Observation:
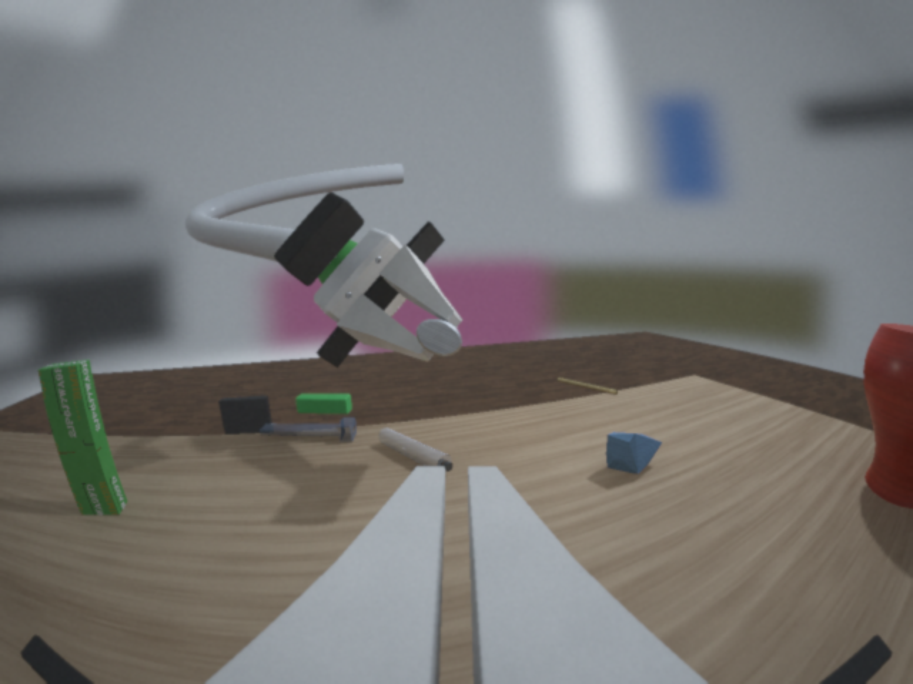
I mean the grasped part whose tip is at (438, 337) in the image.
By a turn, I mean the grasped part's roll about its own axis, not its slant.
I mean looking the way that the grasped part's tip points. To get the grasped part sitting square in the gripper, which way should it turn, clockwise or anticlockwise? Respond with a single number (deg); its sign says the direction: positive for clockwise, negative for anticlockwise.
-15.5
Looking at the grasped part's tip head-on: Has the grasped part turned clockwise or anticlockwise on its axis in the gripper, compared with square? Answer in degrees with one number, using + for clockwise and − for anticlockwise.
-15.5
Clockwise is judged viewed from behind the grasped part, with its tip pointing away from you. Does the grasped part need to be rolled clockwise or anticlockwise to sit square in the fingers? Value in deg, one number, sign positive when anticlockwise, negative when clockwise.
15.5
